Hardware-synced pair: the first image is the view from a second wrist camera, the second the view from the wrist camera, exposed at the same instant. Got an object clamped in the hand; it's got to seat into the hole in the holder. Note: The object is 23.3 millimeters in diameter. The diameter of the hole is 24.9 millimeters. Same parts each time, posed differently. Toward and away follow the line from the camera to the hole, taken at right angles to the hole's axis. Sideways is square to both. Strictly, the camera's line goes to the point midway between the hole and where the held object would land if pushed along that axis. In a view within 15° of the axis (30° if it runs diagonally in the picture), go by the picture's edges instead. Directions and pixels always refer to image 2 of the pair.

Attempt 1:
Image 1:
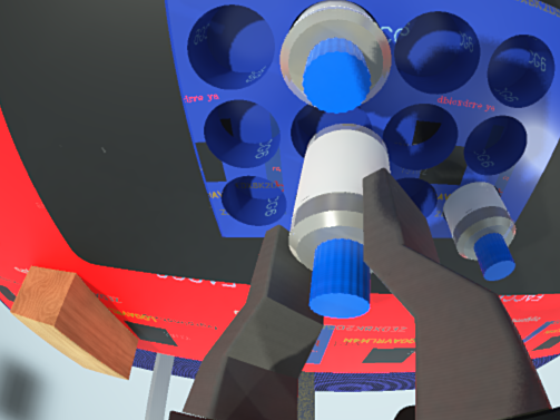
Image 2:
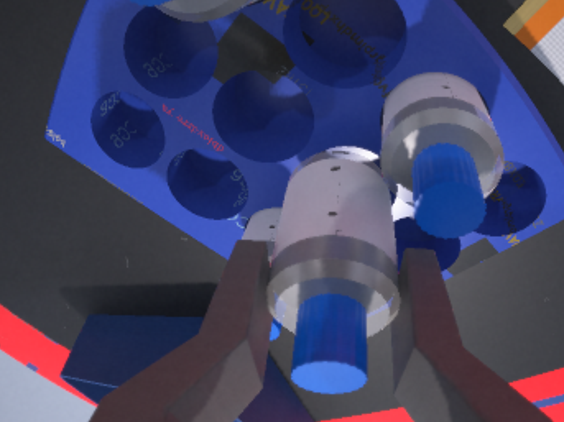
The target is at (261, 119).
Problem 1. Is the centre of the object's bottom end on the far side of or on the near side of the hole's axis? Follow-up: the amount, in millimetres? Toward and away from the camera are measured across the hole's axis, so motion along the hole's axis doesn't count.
Far side, 6.1 mm
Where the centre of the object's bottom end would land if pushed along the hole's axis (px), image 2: (342, 172)
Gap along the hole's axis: 7.1 mm

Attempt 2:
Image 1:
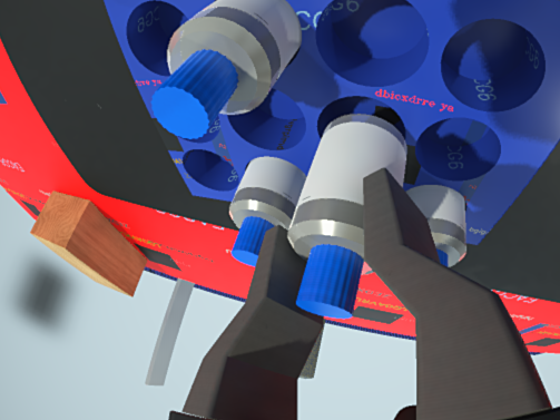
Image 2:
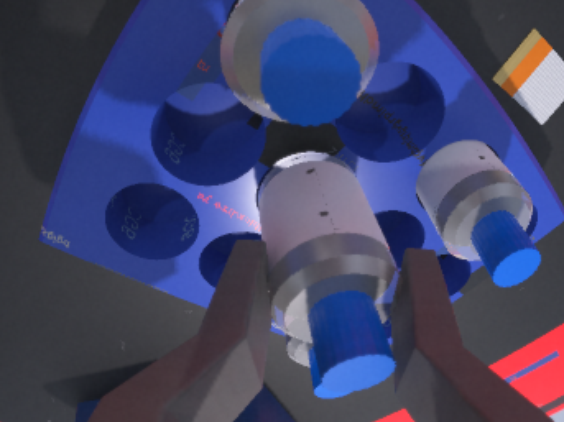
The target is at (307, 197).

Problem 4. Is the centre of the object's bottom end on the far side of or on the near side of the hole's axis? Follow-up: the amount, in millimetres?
Near side, 2.5 mm
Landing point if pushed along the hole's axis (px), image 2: (307, 188)
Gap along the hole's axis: 1.6 mm

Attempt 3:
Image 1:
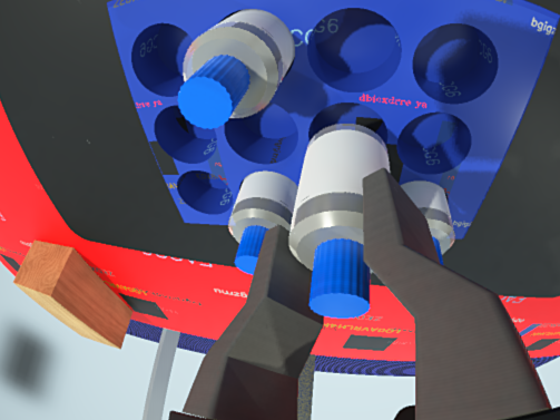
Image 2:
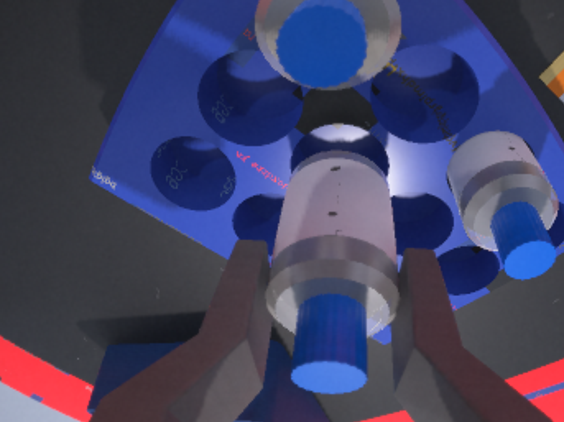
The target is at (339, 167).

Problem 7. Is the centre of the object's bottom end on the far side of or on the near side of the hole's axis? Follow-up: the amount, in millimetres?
0.0 mm
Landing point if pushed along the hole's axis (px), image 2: (339, 167)
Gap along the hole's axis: 9.0 mm

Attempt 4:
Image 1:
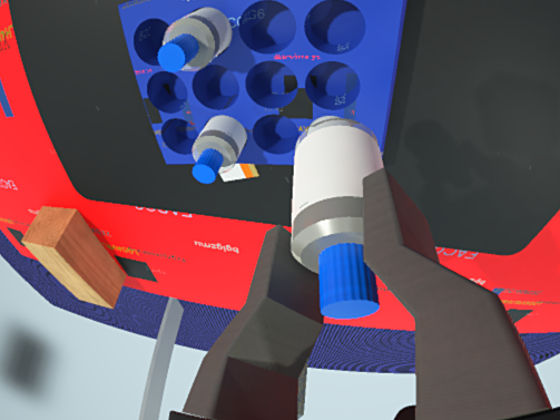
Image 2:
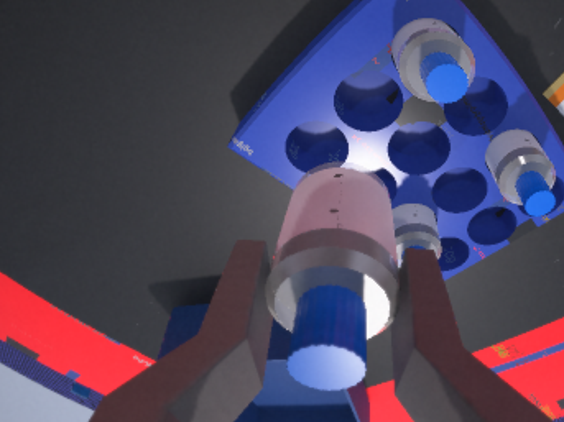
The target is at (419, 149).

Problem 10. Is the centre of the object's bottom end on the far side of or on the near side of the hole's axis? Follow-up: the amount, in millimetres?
Near side, 22.7 mm
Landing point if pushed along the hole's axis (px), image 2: (345, 105)
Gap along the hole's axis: 57.5 mm
